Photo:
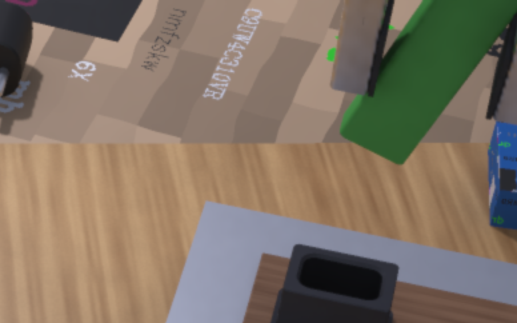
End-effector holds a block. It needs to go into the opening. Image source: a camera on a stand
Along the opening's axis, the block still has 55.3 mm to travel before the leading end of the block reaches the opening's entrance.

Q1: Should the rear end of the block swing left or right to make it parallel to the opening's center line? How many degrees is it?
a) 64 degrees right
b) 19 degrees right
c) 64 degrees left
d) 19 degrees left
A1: d
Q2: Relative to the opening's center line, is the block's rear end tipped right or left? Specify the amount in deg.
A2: Right, 19 degrees
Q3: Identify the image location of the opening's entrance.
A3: (341, 276)
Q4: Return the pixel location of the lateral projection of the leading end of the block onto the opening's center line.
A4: (372, 136)
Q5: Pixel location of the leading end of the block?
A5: (373, 139)
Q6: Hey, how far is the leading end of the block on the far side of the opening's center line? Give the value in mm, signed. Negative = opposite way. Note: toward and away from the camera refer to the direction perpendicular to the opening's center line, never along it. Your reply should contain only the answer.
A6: -1.2
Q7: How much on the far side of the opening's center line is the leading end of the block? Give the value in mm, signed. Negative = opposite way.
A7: -1.2
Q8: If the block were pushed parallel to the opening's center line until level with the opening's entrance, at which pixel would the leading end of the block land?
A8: (342, 279)
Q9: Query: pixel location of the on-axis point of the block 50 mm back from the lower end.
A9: (458, 21)
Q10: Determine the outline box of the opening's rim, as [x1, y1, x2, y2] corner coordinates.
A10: [300, 255, 382, 298]
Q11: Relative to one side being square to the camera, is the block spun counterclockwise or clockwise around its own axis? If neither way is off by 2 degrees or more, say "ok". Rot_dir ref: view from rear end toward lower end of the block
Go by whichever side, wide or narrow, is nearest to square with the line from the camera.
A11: Counterclockwise
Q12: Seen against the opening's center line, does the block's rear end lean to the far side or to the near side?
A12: Near side
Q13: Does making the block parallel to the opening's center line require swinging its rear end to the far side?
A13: Yes
